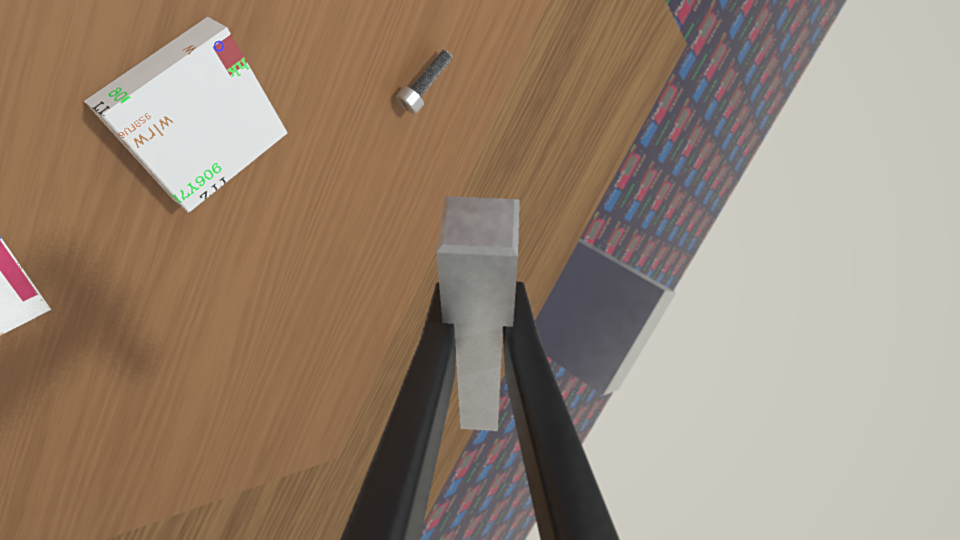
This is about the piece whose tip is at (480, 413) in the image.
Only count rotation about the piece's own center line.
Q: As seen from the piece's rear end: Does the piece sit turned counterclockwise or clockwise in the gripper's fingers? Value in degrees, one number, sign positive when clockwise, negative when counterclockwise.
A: 4
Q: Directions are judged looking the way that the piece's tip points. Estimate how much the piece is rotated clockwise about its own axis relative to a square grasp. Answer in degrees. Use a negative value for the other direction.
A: 4
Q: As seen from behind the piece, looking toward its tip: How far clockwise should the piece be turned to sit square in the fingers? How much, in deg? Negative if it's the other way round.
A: -4
